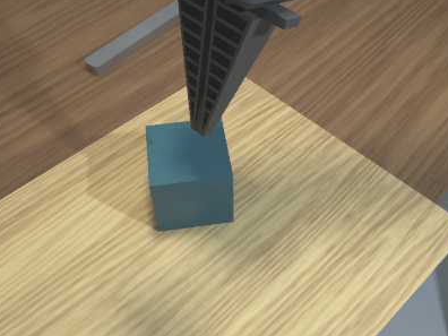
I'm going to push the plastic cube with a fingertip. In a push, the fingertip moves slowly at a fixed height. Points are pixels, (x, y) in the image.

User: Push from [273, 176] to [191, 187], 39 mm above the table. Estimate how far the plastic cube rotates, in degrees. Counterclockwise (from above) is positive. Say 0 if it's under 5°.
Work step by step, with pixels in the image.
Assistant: In the image, it goes mostly left.
The center of mass is at [190, 174]. Projected to the push's height, it's at [189, 167].
The push's line passes below the center of mass.
Pushing left, below the center of mass, turns it clockwise.
Answer: -25
